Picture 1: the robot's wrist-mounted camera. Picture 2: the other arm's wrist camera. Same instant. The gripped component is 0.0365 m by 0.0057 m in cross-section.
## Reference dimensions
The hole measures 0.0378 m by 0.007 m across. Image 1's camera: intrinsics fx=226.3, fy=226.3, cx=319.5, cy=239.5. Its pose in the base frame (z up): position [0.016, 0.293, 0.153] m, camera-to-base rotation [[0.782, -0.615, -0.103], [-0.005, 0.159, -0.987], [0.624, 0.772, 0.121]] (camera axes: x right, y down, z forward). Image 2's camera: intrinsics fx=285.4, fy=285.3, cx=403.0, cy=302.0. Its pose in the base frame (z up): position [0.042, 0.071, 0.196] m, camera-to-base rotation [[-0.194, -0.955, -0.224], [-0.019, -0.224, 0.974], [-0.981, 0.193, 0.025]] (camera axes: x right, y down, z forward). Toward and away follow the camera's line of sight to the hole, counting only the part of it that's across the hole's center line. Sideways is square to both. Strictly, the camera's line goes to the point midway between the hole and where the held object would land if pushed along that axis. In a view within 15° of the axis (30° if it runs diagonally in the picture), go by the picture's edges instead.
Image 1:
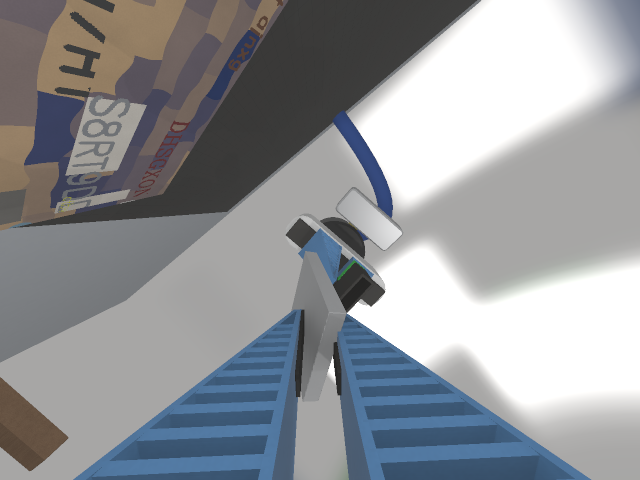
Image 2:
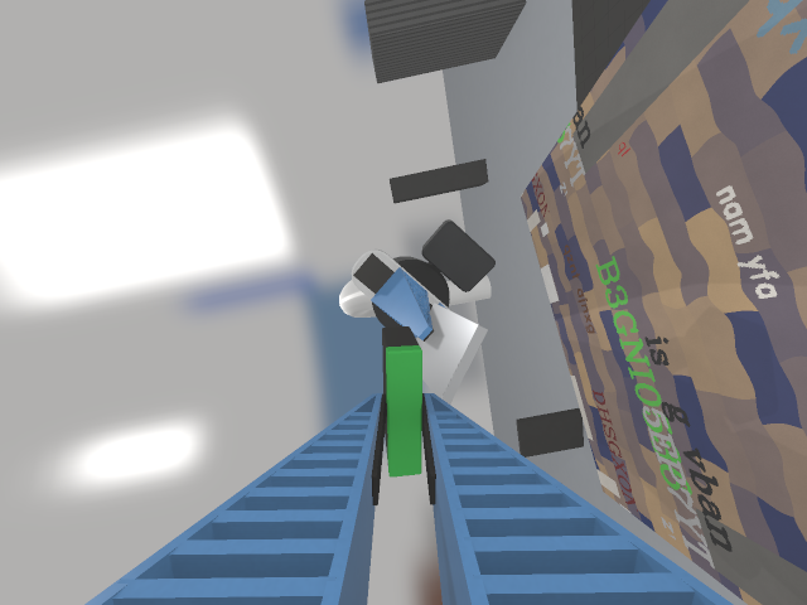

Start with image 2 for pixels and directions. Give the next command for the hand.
Tilt the gripped component's tail end 9° to the right and 5° away from the viewer, pivoting on its leading end. Twist it 28° clockwise, as seen from its tail end. Shift the gripped component 2.66 cm to the left and 1.48 cm toward the viewer. Then slide it straight in.
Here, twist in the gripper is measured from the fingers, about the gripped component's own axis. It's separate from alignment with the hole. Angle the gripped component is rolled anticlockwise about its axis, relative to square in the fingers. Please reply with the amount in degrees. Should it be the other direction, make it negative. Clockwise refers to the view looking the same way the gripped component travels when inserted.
-15
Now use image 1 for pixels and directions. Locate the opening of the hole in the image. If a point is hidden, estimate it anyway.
x=345, y=304
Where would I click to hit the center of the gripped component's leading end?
x=302, y=284
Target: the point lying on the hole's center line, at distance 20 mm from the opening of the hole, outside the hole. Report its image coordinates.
x=352, y=325
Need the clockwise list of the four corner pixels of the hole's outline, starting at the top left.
x=362, y=277, x=371, y=284, x=328, y=329, x=319, y=323
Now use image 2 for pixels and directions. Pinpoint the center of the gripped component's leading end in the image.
x=464, y=365
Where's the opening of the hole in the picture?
x=396, y=379
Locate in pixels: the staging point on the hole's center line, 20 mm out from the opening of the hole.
x=392, y=358
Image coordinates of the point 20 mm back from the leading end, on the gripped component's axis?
x=443, y=348
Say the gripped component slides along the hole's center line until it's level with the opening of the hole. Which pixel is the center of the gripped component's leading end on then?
x=474, y=377
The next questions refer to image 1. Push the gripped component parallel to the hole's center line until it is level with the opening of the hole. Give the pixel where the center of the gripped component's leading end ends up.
x=303, y=275
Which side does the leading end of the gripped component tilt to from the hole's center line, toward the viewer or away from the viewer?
toward
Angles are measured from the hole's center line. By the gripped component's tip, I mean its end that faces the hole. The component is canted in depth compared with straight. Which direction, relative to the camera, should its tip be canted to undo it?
Away from the camera
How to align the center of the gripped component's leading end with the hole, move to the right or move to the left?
right
